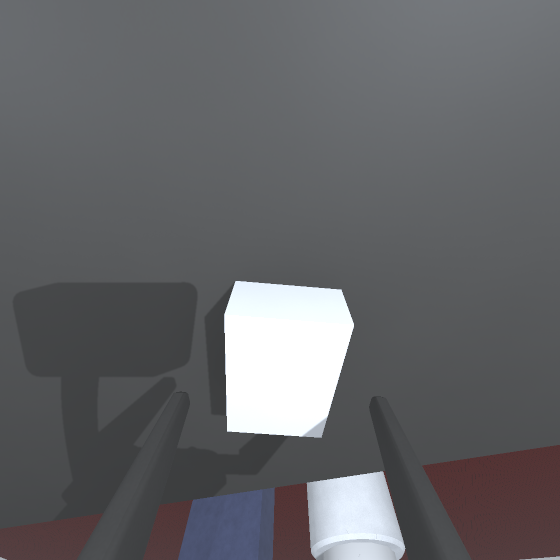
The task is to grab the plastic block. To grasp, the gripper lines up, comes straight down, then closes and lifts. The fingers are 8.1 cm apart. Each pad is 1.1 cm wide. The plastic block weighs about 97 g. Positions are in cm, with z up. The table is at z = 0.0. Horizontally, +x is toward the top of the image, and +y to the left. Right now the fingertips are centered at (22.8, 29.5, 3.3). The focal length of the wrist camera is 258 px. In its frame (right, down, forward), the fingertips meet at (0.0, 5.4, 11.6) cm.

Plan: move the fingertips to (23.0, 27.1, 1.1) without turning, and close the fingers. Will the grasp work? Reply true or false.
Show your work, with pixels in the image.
Open fingertips: (248, 357) and (405, 361)
Their height above the table: 1.1 cm
Way in: a finger hits the plastic block at (245, 387).
Answer: false
